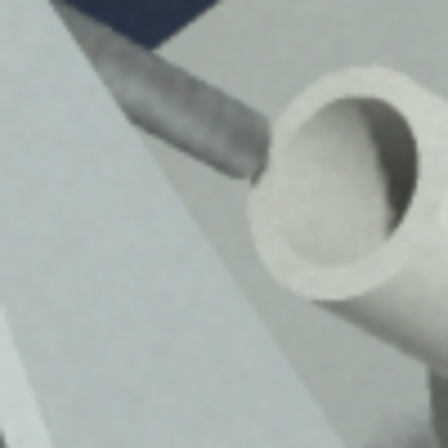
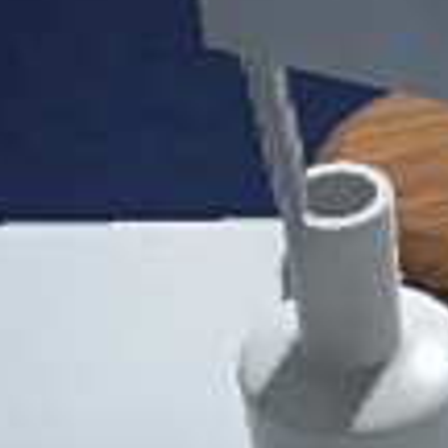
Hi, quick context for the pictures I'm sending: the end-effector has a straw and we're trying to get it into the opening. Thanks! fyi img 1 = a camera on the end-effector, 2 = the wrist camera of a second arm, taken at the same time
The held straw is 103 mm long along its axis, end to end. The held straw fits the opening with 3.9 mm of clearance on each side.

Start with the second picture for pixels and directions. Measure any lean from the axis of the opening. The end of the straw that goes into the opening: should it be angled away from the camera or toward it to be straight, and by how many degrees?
Toward the camera, 4°

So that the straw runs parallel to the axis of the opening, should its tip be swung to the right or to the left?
left

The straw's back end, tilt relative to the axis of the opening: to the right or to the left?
left

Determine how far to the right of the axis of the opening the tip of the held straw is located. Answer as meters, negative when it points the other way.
-0.0066

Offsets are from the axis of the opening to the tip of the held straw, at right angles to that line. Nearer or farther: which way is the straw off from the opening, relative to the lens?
Nearer

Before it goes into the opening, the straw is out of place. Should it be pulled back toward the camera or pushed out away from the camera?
Pushed out

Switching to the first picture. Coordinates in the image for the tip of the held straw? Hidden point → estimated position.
x=246, y=145

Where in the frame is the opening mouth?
x=342, y=178

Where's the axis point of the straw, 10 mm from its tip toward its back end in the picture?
x=149, y=92

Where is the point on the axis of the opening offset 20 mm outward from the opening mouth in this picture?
x=151, y=64

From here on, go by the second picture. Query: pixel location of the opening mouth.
x=336, y=194

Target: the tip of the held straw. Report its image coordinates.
x=296, y=205

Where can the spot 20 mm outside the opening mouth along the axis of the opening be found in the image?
x=323, y=90

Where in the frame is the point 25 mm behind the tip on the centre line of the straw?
x=266, y=77

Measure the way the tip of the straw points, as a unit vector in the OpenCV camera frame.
[0.07, 0.71, 0.70]

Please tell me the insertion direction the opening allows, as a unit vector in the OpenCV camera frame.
[0.01, 0.76, 0.65]

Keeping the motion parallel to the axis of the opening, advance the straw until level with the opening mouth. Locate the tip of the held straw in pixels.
x=297, y=216

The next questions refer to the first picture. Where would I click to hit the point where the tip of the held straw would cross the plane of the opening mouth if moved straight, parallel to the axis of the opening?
x=266, y=157
